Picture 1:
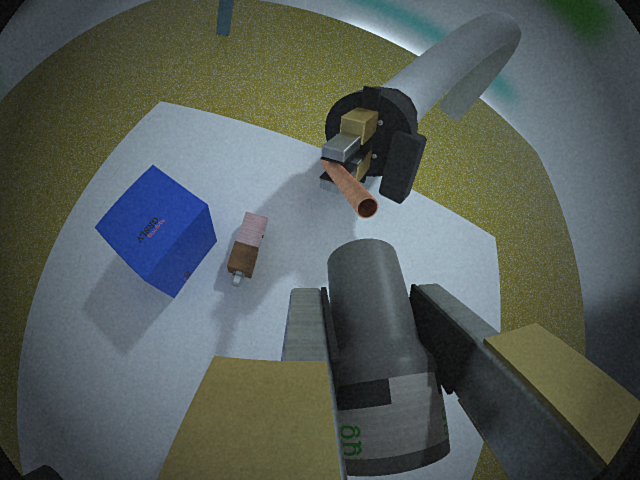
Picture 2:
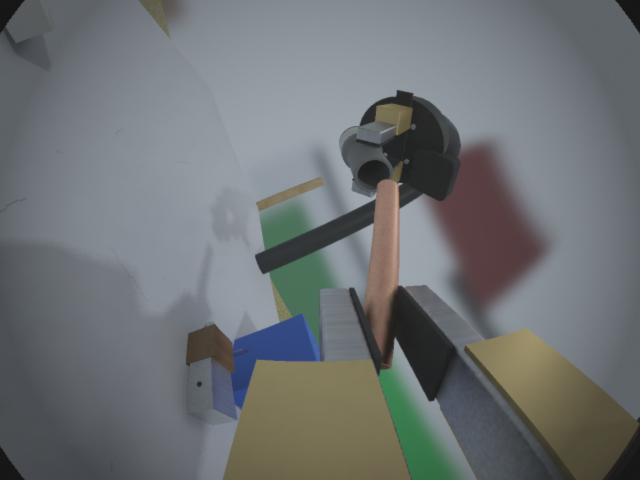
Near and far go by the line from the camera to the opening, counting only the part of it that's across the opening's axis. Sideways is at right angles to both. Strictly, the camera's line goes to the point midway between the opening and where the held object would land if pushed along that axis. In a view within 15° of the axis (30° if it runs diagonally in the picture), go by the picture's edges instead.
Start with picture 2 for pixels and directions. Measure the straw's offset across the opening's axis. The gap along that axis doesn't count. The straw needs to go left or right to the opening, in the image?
Left
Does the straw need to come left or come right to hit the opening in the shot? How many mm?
Left, 3.4 mm
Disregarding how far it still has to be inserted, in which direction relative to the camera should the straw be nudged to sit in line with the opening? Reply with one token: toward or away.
away
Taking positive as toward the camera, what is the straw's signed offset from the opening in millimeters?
+6.5 mm
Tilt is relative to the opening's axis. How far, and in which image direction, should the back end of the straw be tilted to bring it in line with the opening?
16° to the right
